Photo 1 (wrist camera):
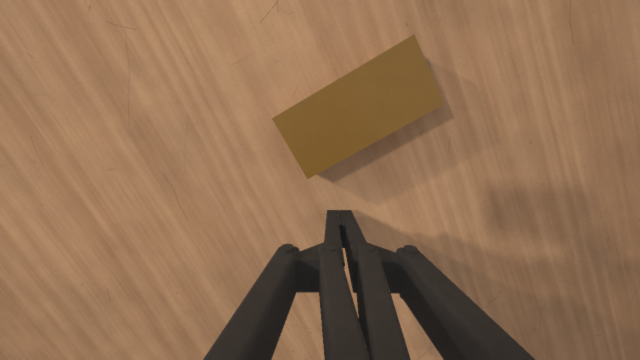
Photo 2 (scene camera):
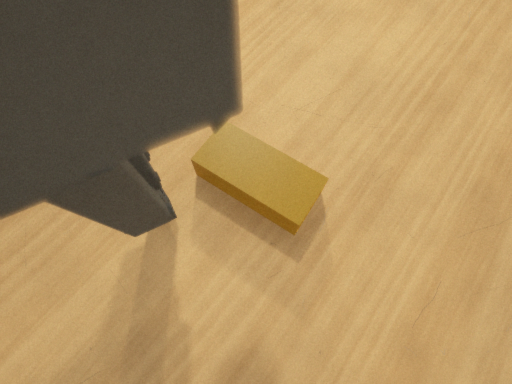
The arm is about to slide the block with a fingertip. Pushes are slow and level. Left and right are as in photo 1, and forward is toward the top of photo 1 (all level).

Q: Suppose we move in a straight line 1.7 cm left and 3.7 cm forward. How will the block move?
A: It slides, and turns clockwise by about 20° (seen from above).

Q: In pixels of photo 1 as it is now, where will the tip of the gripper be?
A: (305, 152)

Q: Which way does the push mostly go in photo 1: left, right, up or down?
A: up

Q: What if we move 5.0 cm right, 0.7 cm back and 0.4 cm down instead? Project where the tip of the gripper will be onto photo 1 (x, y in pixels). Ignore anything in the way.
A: (427, 230)

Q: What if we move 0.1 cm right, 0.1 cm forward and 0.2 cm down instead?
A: (341, 217)

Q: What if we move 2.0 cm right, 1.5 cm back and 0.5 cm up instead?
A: (376, 251)

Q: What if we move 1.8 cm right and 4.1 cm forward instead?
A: (376, 143)

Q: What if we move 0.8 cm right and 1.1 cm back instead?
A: (353, 240)
